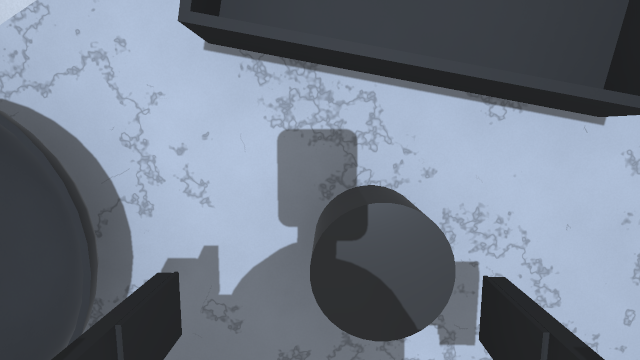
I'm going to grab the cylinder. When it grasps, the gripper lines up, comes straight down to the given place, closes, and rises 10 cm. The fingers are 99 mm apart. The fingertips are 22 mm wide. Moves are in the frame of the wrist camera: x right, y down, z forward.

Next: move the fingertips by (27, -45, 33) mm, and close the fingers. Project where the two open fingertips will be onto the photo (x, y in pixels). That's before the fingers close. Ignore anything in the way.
(274, 171) and (510, 173)

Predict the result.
A finger catches its edge, and pushes it aside.

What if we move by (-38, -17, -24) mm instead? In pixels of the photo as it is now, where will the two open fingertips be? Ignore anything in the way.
(3, 268) and (375, 273)

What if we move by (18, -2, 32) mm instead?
(252, 272) and (488, 275)
